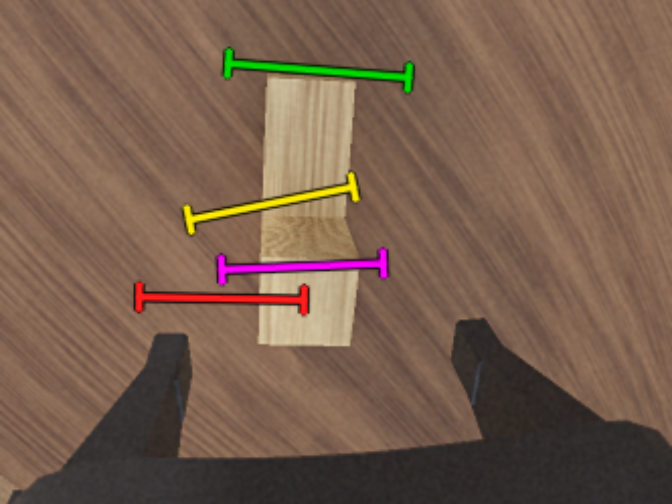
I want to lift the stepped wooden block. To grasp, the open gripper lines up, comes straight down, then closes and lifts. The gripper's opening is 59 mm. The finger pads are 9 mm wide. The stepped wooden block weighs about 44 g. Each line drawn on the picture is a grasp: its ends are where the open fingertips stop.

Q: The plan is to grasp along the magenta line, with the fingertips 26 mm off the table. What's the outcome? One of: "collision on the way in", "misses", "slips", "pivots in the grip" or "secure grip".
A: secure grip
